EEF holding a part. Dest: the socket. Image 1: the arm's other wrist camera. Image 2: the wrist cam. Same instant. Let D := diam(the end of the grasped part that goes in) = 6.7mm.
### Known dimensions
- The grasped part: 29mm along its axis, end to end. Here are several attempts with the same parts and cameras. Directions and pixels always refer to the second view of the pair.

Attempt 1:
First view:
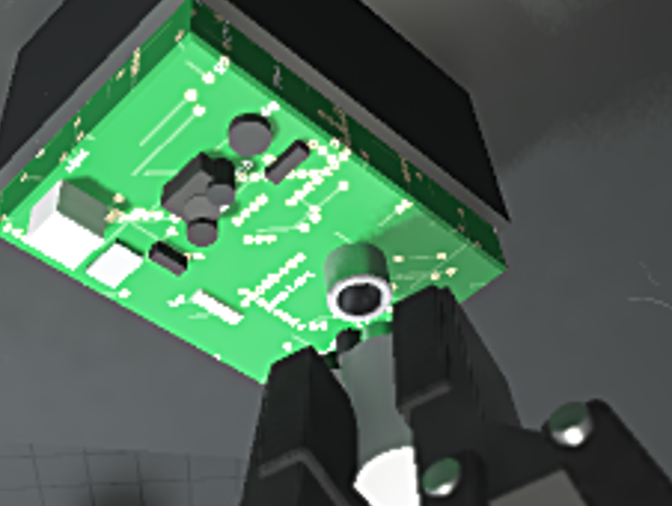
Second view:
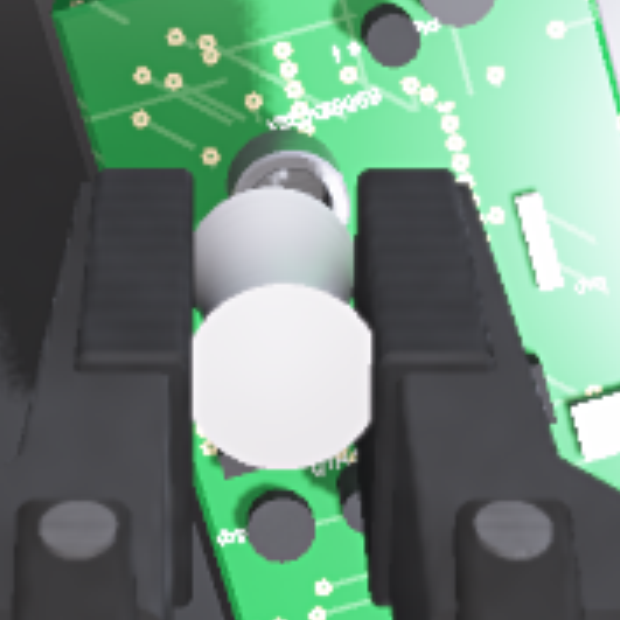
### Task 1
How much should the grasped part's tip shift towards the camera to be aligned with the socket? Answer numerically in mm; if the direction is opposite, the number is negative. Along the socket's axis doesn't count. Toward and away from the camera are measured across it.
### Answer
-1
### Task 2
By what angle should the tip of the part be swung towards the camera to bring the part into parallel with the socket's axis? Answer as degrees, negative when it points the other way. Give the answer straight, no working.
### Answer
-2
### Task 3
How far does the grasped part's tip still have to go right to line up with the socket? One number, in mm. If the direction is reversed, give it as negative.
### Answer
2
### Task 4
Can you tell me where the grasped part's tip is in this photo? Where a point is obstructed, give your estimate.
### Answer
(268, 239)
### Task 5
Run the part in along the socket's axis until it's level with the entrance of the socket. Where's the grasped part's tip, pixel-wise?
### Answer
(262, 208)

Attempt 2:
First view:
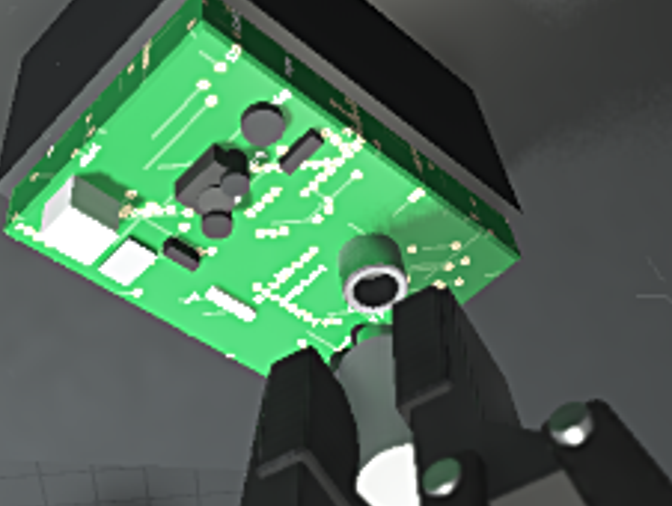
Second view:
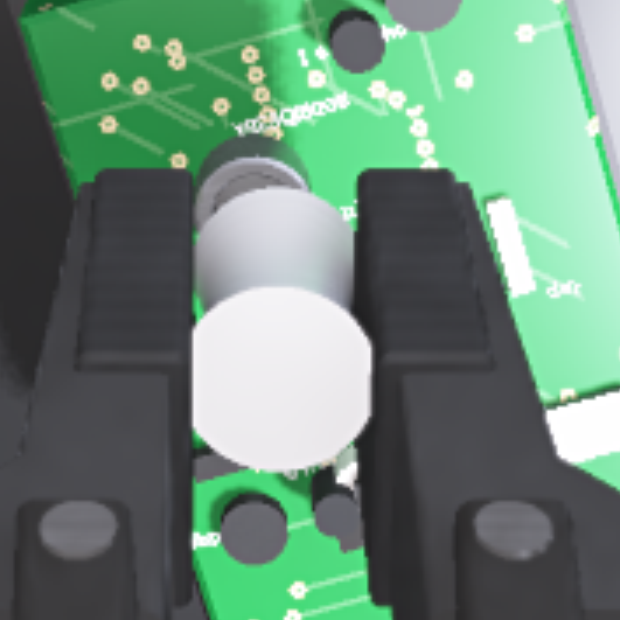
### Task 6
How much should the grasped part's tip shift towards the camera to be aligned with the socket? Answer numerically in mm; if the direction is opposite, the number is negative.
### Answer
-1
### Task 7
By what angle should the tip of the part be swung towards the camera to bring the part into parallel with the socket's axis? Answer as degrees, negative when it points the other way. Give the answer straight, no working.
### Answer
-2
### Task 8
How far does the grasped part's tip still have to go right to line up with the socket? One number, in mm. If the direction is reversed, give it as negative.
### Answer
-2
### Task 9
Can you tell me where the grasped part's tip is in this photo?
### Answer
(277, 238)
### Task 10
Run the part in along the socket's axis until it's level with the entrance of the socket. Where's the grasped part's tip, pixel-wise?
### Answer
(274, 207)

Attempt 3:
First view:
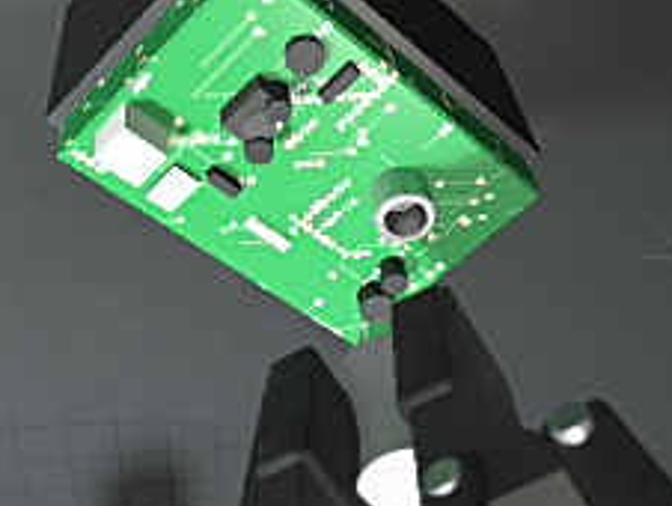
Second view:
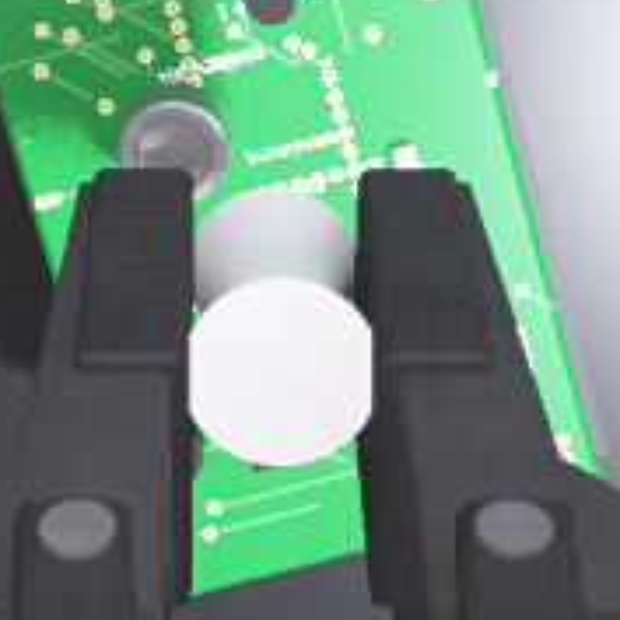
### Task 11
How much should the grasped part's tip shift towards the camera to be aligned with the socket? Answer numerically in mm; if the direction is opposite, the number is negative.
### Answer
1
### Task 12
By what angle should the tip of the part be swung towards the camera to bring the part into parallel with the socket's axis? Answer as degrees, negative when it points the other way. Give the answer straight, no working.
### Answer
0
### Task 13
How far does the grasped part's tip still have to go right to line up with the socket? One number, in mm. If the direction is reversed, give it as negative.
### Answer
-9
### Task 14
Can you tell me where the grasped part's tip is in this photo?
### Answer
(270, 241)
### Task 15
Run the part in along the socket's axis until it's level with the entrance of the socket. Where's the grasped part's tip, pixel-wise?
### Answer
(264, 162)

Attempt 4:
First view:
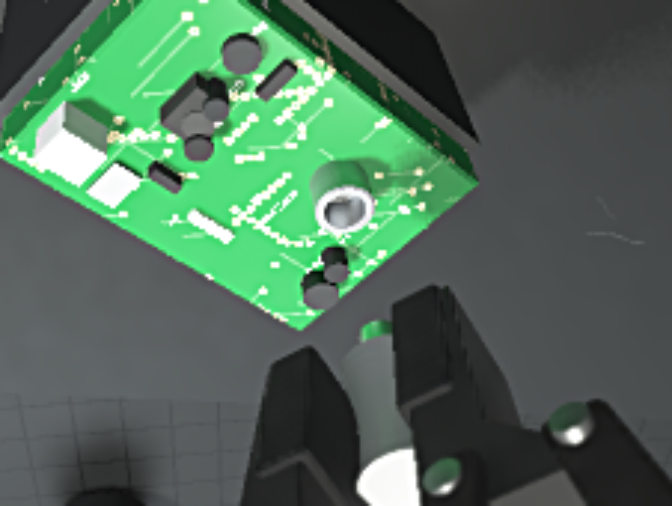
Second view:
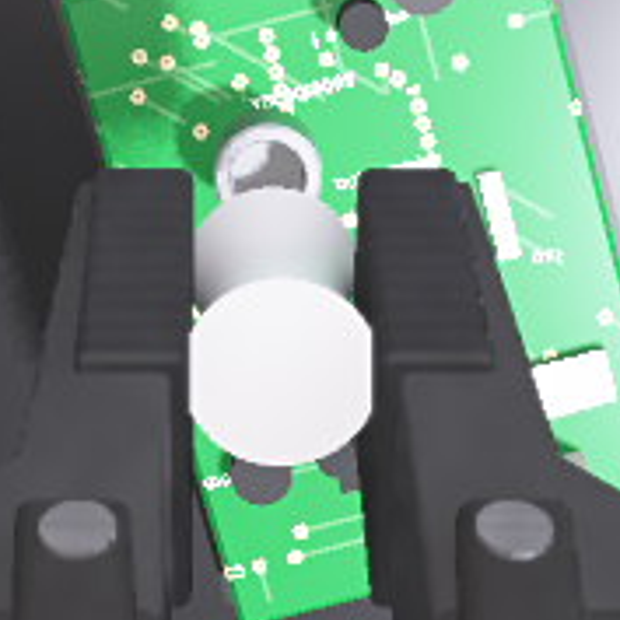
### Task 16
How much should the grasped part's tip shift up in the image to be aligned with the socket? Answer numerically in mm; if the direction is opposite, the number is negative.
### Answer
-2
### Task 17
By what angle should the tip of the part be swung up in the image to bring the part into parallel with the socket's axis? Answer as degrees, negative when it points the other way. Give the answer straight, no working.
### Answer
-3
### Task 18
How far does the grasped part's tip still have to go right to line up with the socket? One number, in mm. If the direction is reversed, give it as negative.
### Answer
0
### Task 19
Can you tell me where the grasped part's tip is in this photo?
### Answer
(270, 241)
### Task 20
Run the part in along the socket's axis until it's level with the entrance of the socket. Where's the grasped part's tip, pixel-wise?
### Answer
(266, 162)

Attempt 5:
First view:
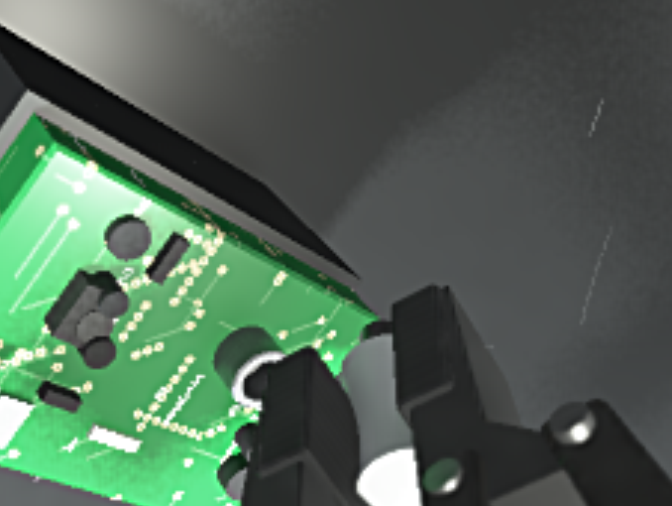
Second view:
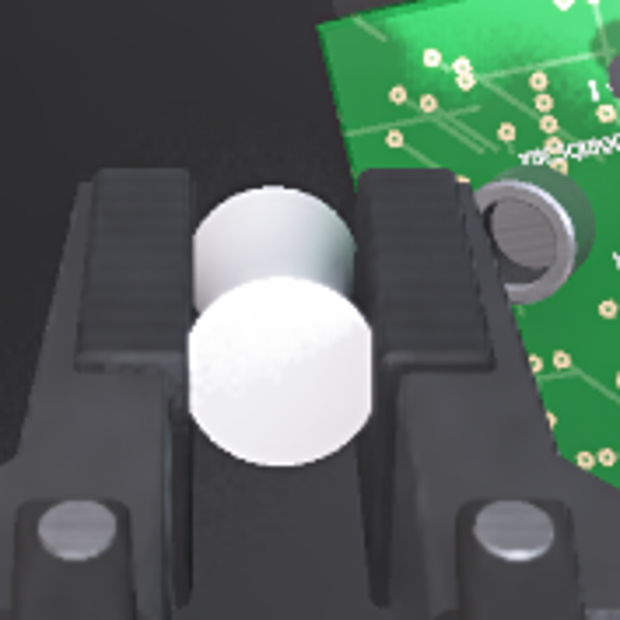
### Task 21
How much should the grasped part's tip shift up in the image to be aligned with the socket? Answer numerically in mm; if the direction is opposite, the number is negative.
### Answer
-1
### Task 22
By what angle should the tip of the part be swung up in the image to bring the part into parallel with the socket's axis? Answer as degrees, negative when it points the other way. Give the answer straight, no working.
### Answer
-5
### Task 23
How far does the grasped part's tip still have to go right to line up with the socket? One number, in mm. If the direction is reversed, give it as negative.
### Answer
19
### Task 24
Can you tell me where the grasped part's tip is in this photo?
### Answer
(270, 241)
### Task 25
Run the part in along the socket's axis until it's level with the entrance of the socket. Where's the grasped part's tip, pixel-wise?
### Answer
(308, 219)
